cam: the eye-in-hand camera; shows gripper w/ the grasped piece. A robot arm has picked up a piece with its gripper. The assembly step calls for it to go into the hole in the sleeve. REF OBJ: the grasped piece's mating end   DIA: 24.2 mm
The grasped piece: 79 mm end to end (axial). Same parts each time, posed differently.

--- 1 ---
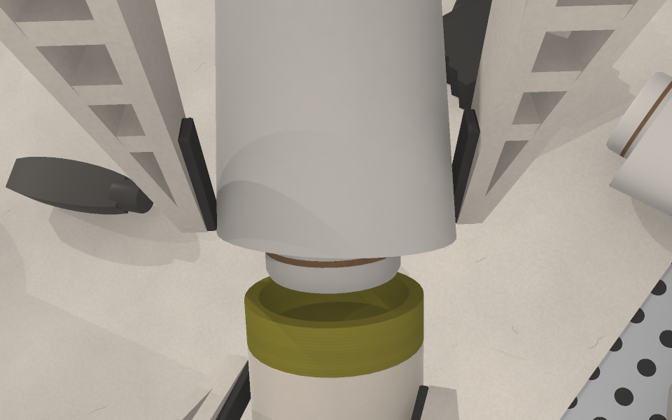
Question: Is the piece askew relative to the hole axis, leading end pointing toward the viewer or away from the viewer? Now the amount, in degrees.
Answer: Away, 2°
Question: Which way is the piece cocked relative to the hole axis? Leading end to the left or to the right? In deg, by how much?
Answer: 0°
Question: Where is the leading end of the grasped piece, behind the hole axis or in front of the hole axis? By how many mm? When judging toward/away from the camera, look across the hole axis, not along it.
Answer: Behind, 2.8 mm
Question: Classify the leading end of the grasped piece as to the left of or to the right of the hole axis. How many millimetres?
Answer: Right, 0.1 mm
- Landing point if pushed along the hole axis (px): [334, 286]

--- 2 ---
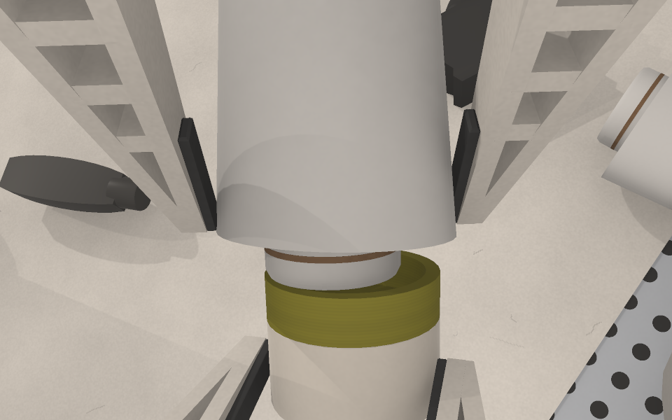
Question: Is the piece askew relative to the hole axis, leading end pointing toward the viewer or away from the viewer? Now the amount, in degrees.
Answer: 0°
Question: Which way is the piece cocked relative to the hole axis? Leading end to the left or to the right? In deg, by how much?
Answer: 0°
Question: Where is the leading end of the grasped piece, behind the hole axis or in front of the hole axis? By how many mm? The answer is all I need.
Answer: In front, 0.7 mm
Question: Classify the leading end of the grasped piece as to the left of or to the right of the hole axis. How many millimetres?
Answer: Left, 3.4 mm
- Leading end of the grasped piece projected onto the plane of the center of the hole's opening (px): [333, 270]

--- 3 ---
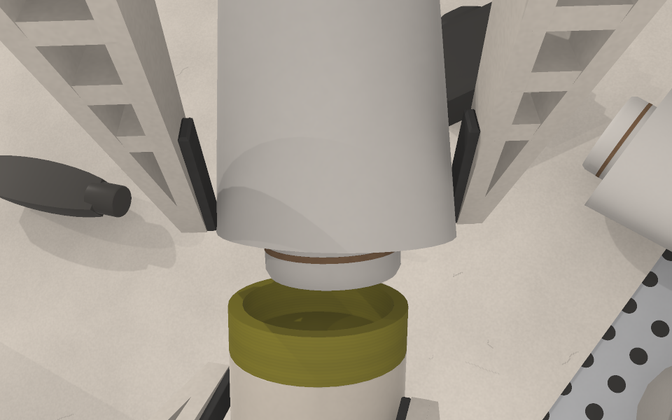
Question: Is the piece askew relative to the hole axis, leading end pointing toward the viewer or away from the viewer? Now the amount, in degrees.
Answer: 0°
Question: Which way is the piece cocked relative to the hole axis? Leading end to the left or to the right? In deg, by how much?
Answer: Right, 2°
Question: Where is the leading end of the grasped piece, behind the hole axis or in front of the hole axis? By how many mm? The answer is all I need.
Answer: Behind, 2.9 mm
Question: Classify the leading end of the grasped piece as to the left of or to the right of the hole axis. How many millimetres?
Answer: Right, 2.6 mm
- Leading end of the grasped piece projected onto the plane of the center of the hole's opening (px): [333, 295]

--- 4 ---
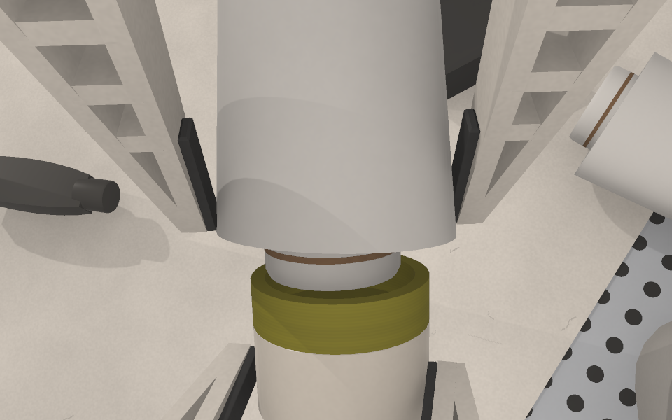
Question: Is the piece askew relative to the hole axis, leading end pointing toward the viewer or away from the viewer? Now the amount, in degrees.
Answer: 0°
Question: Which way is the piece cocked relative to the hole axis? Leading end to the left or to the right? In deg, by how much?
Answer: 0°
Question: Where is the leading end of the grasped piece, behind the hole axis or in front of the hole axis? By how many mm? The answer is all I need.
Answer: Behind, 1.5 mm
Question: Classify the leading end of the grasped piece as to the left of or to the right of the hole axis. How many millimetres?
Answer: Left, 1.1 mm
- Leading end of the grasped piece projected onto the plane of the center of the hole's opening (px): [333, 270]

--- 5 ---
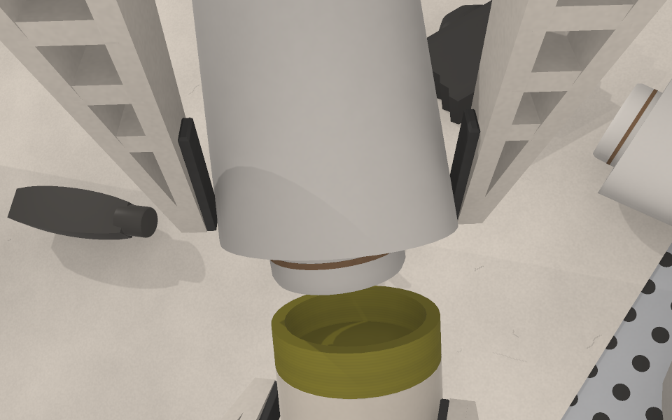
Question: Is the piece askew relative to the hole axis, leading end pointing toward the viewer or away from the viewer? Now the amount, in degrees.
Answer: Away, 2°
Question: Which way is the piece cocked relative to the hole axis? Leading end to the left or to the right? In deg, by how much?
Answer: Right, 4°
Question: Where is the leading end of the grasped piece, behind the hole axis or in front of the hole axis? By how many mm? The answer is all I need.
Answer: In front, 2.0 mm
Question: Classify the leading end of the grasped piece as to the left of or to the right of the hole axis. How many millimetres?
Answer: Left, 2.3 mm
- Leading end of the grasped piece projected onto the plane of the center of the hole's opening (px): [343, 319]

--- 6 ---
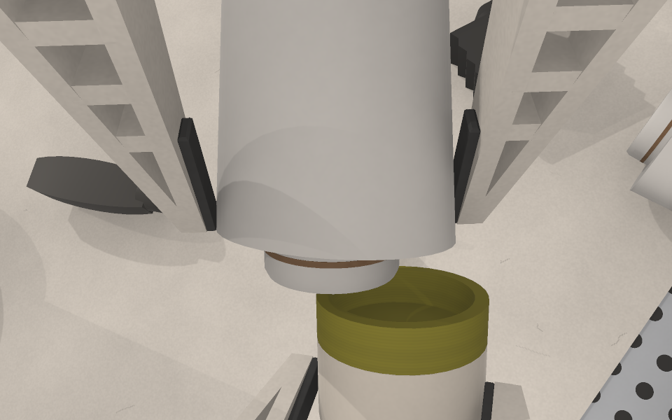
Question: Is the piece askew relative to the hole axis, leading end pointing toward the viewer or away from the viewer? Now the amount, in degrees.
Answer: Away, 2°
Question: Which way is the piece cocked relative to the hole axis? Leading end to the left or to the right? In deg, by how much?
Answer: Left, 1°
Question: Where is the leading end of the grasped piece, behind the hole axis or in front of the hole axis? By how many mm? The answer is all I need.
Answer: In front, 1.8 mm
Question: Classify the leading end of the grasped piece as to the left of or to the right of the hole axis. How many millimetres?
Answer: Left, 12.7 mm
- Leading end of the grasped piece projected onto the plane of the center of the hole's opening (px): [332, 296]

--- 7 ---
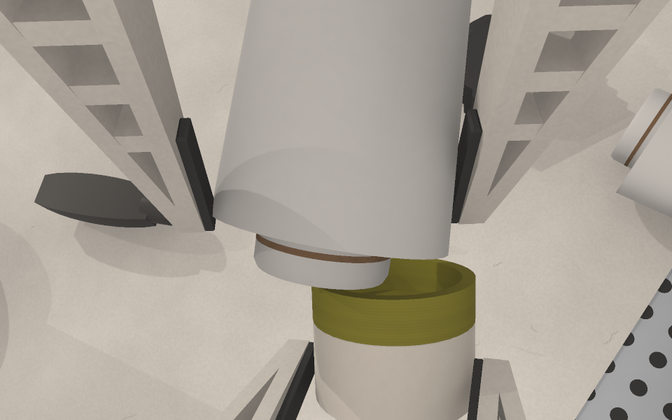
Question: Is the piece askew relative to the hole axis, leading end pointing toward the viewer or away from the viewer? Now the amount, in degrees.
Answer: Toward, 1°
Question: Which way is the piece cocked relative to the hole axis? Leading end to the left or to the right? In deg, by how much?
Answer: Left, 10°
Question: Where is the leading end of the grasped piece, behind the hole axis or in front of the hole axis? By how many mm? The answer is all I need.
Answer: In front, 8.6 mm
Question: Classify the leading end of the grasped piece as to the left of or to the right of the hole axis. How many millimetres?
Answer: Left, 13.4 mm
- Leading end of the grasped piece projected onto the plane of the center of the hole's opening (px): [321, 289]

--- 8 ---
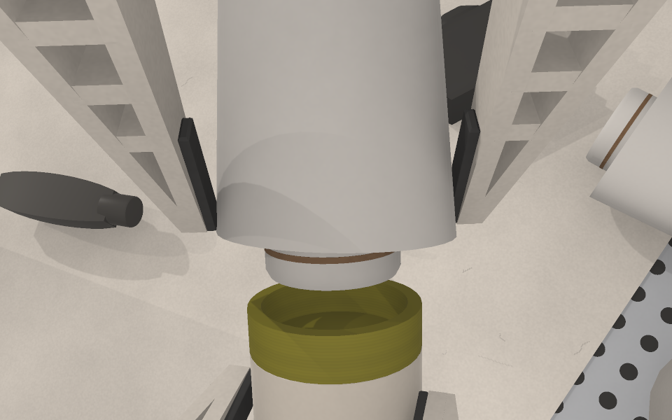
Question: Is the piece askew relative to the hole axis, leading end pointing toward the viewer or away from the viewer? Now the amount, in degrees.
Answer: 0°
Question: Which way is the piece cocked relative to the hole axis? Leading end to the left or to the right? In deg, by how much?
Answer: 0°
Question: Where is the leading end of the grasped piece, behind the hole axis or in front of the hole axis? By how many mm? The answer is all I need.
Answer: 0.0 mm
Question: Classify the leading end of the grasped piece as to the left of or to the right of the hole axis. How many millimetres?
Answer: 0.0 mm
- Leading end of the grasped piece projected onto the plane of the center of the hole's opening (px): [334, 300]
